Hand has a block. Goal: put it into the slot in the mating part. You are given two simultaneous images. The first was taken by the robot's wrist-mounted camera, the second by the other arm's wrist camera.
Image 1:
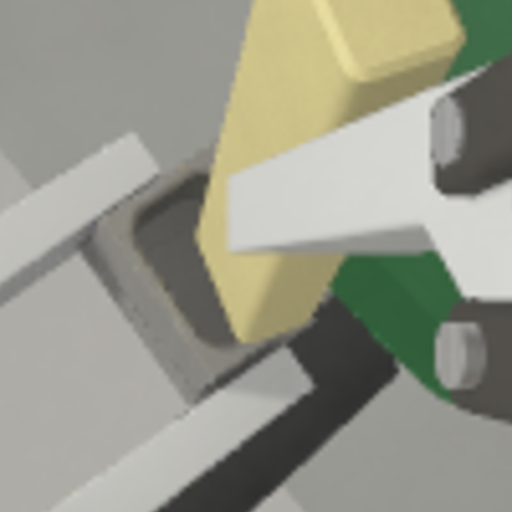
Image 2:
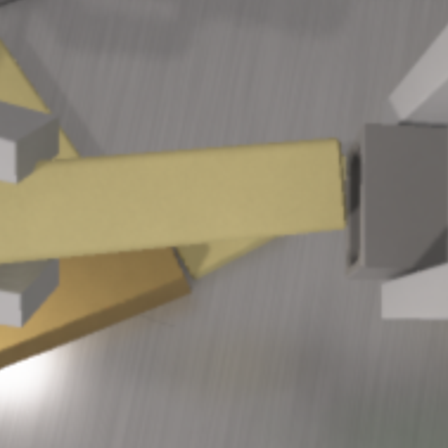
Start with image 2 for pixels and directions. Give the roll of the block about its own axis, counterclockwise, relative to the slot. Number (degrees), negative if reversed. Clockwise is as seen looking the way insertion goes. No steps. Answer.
-15
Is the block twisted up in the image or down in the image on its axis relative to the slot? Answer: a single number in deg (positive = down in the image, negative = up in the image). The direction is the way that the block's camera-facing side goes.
15
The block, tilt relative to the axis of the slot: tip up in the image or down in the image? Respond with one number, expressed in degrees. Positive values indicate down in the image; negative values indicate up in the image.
-8
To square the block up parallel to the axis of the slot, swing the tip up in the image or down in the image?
Down
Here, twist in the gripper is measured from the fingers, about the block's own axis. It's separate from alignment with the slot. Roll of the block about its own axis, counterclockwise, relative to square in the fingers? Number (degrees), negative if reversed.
19
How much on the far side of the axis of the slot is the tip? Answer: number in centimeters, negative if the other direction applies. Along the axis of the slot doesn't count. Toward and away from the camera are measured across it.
0.4
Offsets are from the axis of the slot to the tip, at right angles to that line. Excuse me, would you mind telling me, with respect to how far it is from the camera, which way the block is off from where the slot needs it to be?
Too far from the camera
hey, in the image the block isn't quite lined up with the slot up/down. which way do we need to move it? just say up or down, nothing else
down
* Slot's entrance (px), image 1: [216, 258]
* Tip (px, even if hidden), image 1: [252, 276]
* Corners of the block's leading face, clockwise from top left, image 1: [199, 234], [262, 212], [306, 319], [243, 341]
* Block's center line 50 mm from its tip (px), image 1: [305, 141]
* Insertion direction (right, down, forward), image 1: [-0.12, 0.12, 0.99]
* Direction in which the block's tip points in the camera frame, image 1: [-0.06, 0.24, 0.97]
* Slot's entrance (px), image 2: [352, 206]
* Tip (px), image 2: [340, 183]
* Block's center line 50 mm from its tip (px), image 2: [108, 204]
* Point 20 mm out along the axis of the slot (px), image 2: [261, 202]
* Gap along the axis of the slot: 0.2 cm
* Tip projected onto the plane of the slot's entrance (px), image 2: [351, 184]
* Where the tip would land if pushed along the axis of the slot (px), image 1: [250, 279]
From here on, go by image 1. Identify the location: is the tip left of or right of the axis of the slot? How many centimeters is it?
Right, 0.5 cm
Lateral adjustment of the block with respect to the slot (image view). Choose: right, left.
Left
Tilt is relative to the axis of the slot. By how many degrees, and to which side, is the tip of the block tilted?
3° to the right
